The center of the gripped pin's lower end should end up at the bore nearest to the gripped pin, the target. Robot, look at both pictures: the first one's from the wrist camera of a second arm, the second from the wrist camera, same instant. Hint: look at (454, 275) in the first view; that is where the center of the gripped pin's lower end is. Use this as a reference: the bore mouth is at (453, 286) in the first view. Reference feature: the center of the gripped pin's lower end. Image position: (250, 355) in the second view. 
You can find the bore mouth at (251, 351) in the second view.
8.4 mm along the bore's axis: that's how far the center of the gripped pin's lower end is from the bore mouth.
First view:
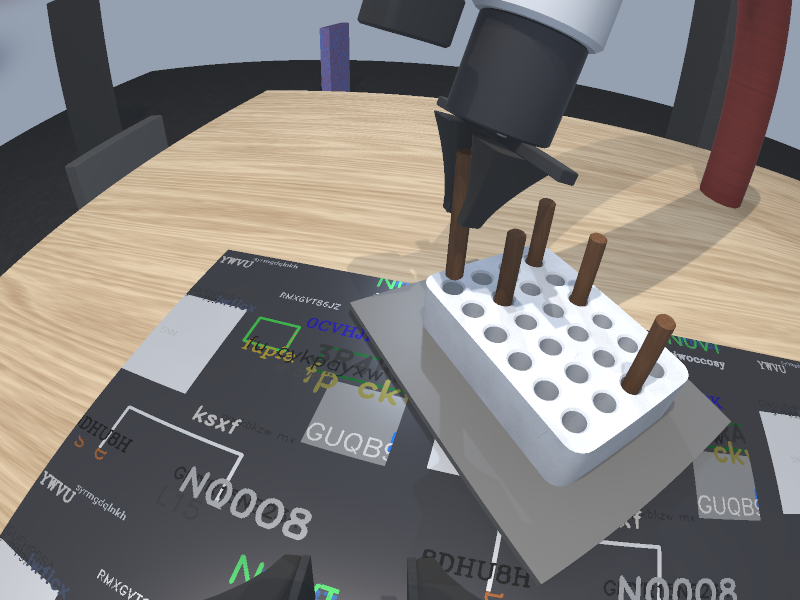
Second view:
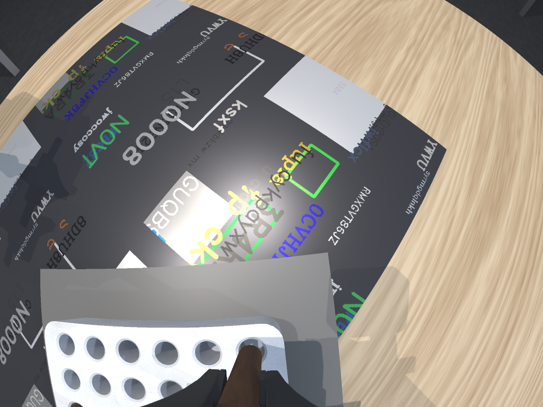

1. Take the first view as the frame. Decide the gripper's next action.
It's lined up and straight, so slide it straight in.
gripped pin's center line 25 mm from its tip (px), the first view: (458, 239)
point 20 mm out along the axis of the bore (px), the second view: (248, 362)
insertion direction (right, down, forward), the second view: [-0.02, 0.28, 0.96]
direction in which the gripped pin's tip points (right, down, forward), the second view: [-0.02, 0.28, 0.96]
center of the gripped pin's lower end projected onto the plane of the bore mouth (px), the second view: (251, 351)
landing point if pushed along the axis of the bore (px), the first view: (452, 287)
